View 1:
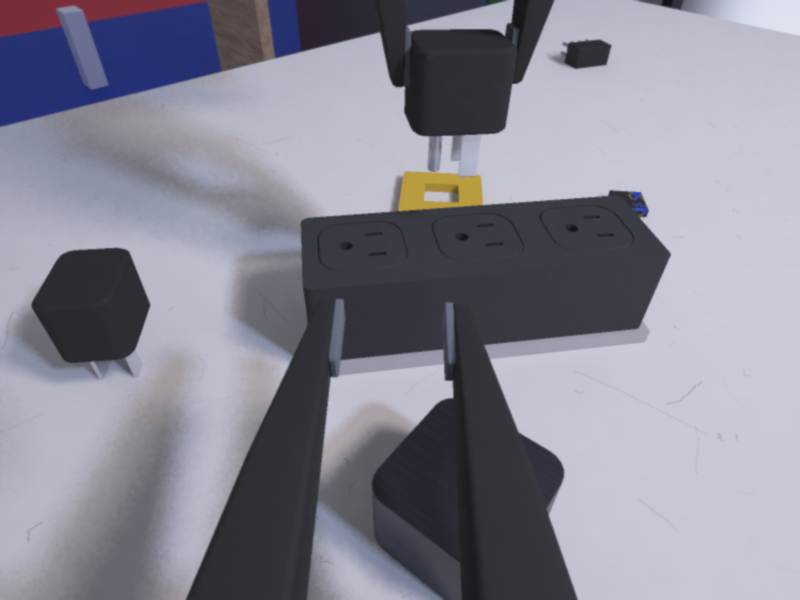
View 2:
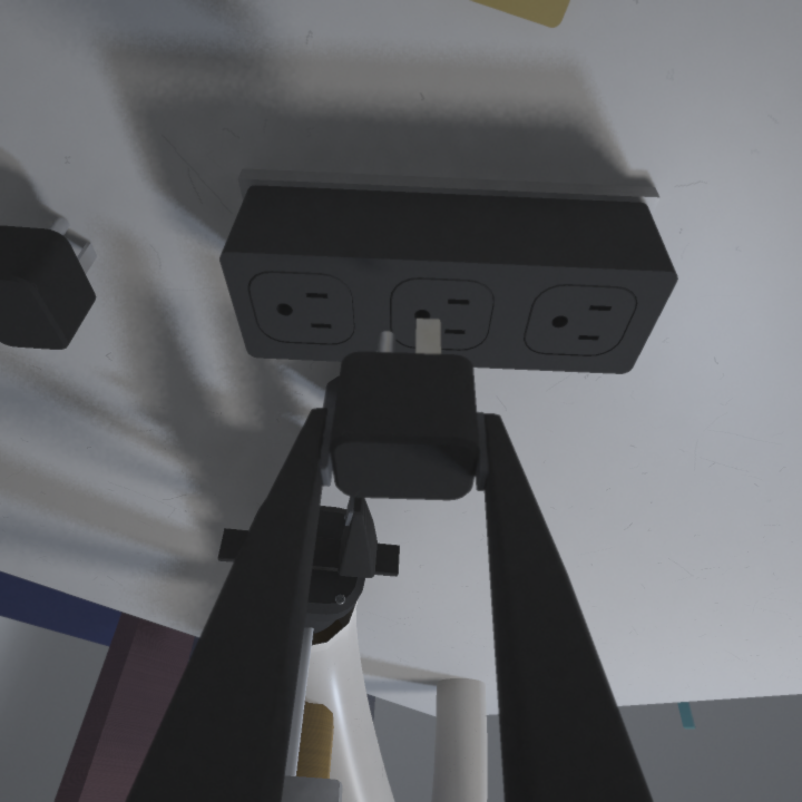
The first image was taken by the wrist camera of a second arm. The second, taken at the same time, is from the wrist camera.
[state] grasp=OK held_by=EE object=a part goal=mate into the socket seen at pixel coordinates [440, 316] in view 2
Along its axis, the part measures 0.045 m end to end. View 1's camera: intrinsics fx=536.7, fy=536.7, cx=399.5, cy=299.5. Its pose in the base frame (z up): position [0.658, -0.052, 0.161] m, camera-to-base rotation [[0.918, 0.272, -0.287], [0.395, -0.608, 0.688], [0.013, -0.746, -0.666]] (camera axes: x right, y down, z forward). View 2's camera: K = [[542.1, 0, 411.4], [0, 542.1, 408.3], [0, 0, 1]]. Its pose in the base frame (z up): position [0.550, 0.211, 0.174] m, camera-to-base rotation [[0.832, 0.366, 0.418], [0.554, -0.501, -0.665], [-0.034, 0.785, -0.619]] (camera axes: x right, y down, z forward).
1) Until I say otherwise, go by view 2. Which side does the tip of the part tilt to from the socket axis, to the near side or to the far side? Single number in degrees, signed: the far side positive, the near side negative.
1.3

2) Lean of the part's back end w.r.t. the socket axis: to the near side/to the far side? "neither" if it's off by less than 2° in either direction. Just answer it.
neither

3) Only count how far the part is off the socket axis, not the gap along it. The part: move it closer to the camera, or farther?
Farther

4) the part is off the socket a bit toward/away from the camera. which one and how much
toward, 12 mm
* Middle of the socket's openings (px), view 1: (476, 235)
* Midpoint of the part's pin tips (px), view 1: (449, 168)
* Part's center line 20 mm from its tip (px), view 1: (454, 115)
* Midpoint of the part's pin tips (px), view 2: (408, 337)
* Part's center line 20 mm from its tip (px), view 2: (406, 391)
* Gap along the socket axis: 22 mm
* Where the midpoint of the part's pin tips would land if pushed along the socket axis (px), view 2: (411, 285)
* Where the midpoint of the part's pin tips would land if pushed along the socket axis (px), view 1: (445, 220)
